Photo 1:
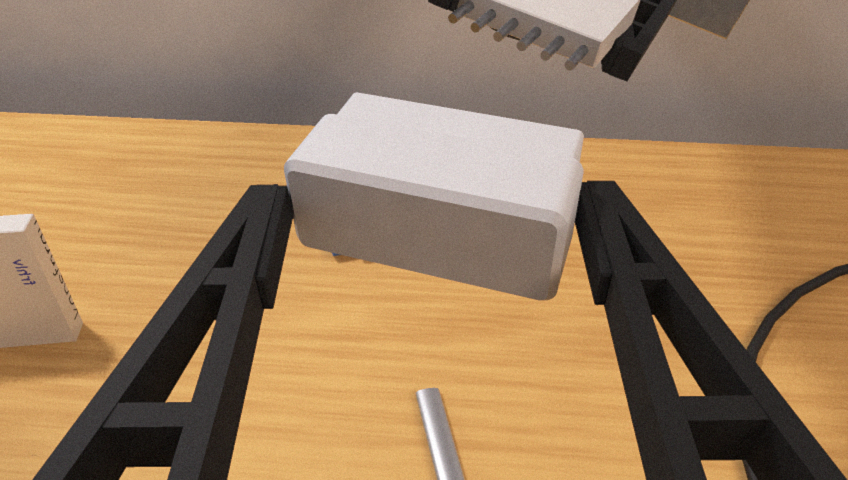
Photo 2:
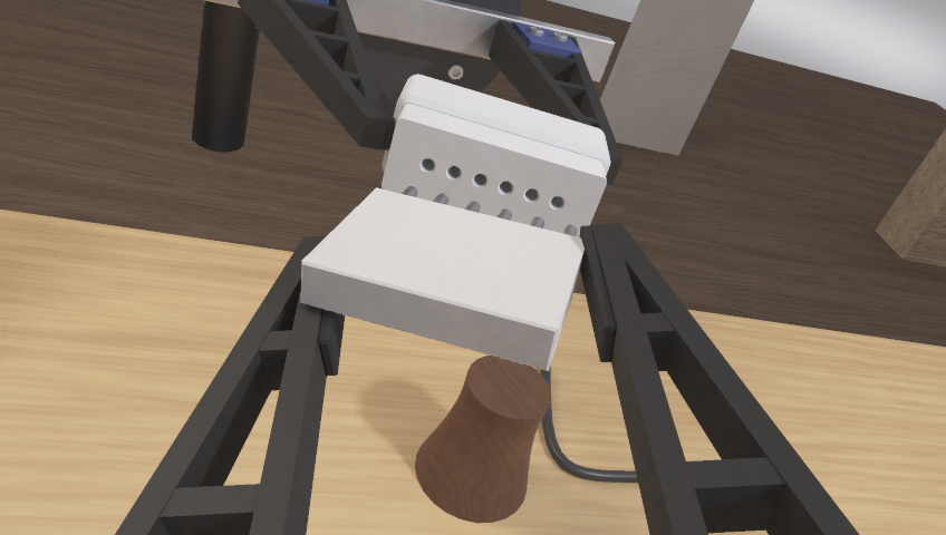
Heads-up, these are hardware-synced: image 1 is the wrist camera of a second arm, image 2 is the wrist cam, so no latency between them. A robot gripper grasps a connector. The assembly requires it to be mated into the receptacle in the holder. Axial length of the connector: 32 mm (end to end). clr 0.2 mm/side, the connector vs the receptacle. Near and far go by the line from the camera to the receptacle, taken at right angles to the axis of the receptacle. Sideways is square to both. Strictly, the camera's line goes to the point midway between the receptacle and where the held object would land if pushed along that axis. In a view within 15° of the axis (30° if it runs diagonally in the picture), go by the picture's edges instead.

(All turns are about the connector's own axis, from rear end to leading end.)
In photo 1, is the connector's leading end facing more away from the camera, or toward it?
toward
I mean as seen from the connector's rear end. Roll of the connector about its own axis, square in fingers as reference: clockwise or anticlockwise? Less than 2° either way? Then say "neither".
clockwise
